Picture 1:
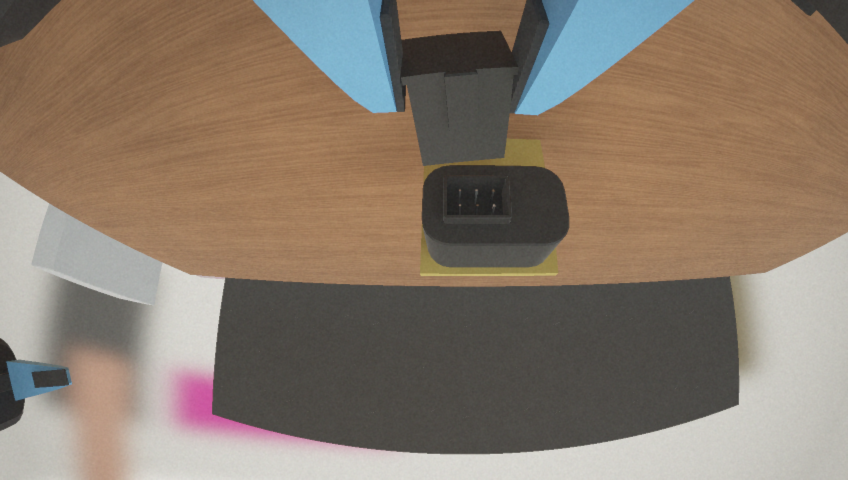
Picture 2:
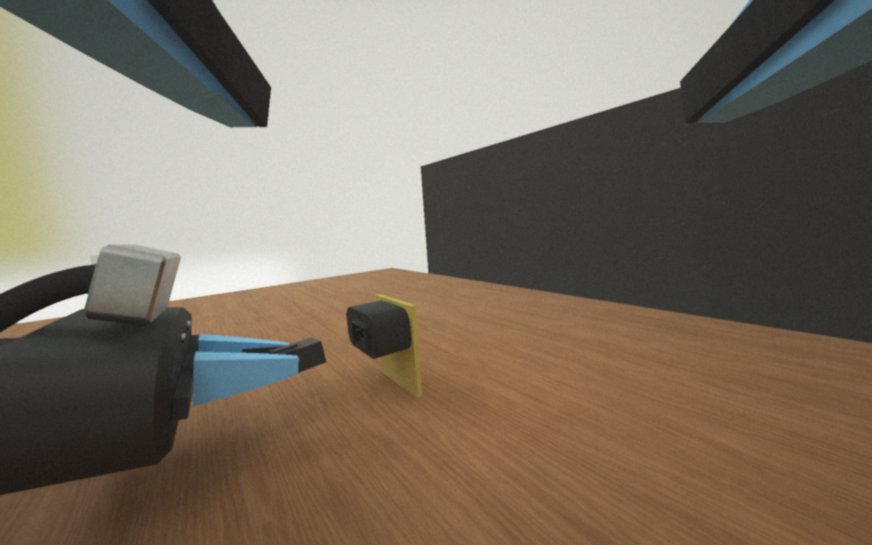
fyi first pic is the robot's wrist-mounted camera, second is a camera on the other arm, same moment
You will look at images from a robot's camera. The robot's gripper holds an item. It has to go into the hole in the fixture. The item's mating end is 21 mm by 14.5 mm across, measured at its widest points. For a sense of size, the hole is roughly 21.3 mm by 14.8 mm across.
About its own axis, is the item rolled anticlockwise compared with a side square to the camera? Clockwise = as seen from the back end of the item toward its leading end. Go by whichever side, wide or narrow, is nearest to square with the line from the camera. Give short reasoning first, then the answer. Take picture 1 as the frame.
Across its leading end, its midline runs from [421, 146] to [498, 138]
Square to the camera, that would run from [421, 143] to [499, 140]
So it's rolled about 5° anticlockwise
Answer: Yes
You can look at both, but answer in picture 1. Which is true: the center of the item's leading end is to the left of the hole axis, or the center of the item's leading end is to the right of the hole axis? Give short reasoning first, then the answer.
Leading end at [460, 141], hole at [477, 195]
Gap along the axis ≈ 30.6 mm
Pushed straight in, it lands at [459, 195]
Its miss has a component of 18.0 px to the left
Scale that way ≈ 2.86 px/mm
Offset = 18.0 / 2.86 = 6.3 mm
Answer: Left
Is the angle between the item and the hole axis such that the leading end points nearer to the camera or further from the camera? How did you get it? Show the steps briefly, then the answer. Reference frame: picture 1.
Leading end at [460, 141]
20 mm back along its center line: [457, 83]
If it were straight, that would be at [460, 87]
The difference has a component of 4.5 px further from the camera
At about 2.97 px/mm, that's 4.5 / 2.97 = 1.5 mm
Its back end leans asin(1.5 / 20) = 4° that way, so its leading end points nearer to the camera
Answer: Nearer
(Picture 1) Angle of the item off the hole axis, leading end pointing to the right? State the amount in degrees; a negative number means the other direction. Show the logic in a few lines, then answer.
Leading end at [460, 141]
20 mm back along its center line: [457, 83]
If it were straight, that would be at [460, 87]
The difference has a component of 3.9 px to the left
At about 4.54 px/mm, that's 3.9 / 4.54 = 0.9 mm
Its back end leans asin(0.9 / 20) = 3° that way, so its leading end points to the right
Answer: 3
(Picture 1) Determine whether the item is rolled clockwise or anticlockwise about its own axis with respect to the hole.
Anticlockwise
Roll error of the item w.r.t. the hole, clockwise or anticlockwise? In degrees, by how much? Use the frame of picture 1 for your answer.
6° anticlockwise
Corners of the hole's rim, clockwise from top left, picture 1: [446, 177], [505, 177], [508, 215], [446, 214]
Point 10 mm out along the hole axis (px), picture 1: [479, 181]
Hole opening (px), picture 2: [358, 335]
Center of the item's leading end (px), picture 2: [319, 349]
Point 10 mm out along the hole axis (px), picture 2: [345, 339]
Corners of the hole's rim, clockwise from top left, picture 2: [351, 323], [363, 329], [365, 349], [353, 341]
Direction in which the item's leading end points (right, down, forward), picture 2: [0.79, -0.22, 0.57]
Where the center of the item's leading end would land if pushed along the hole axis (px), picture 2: [361, 338]
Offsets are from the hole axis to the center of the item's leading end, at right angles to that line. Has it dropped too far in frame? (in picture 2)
Yes
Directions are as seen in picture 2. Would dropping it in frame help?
No
